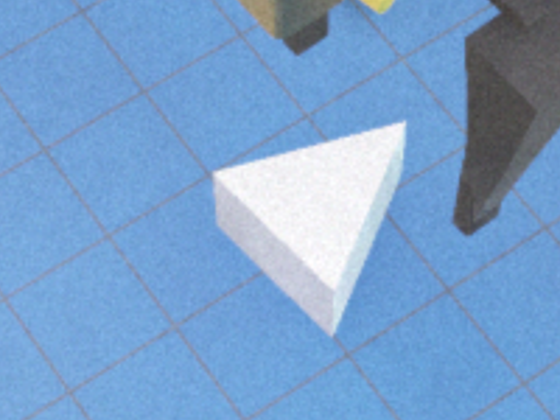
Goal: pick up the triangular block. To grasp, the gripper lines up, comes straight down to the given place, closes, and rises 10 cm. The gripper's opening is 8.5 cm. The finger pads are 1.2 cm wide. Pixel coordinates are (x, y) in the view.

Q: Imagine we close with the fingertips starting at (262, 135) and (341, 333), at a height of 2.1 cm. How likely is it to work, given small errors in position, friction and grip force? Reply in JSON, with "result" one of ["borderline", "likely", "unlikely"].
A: {"result": "likely"}
